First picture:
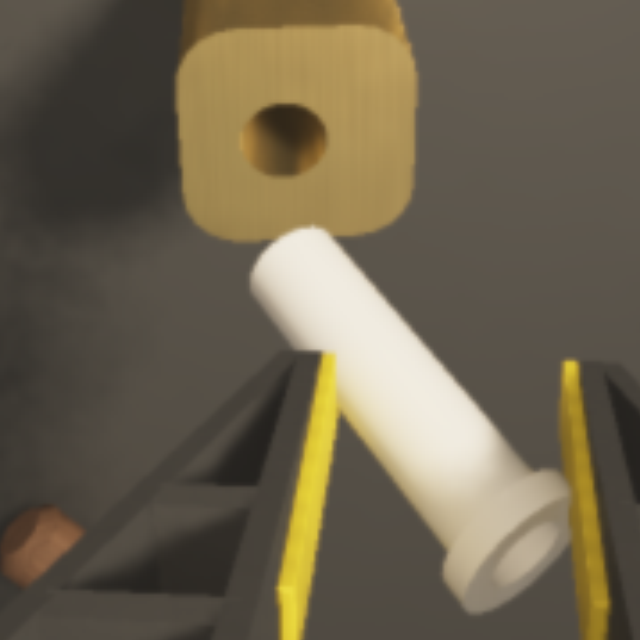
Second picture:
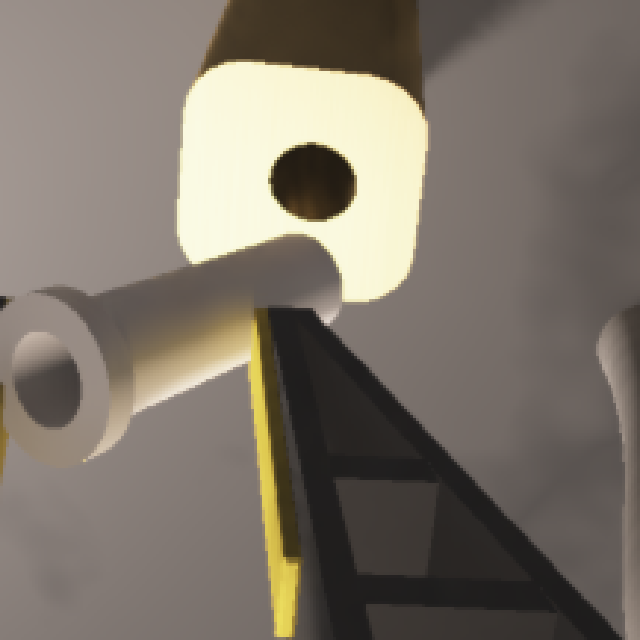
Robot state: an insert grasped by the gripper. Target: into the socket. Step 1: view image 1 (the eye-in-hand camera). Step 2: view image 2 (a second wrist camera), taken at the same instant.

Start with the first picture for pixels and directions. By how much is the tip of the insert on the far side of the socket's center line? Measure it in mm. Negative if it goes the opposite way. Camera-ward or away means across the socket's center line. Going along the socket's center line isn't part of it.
0.6
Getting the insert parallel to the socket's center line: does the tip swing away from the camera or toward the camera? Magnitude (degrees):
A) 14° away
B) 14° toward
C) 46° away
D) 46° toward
A
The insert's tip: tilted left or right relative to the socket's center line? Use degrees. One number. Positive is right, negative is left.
-28
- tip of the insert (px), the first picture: (291, 265)
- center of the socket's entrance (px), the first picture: (284, 140)
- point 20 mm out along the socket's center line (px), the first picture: (294, 284)
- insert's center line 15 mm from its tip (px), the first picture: (412, 414)
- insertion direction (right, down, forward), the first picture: [-0.14, -0.43, 0.89]
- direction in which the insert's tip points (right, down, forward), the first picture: [-0.59, -0.52, 0.62]
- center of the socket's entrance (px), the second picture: (312, 183)
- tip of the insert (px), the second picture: (301, 281)
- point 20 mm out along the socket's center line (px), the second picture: (295, 311)
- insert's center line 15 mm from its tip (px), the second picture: (172, 330)
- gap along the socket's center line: 16.9 mm
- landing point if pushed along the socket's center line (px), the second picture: (315, 176)
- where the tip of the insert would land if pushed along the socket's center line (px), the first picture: (283, 146)
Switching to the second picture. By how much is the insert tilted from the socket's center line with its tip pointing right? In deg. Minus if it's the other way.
29
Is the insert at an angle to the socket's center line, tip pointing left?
no
